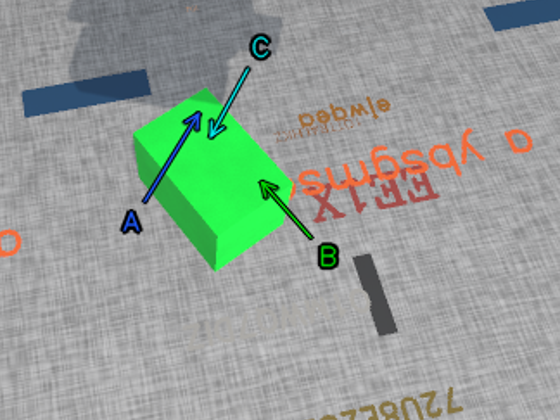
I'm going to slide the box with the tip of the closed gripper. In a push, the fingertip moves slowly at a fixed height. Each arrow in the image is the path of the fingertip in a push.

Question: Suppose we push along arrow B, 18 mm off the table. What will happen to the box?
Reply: It slides, and turns counterclockwise by about 25° (seen from above).
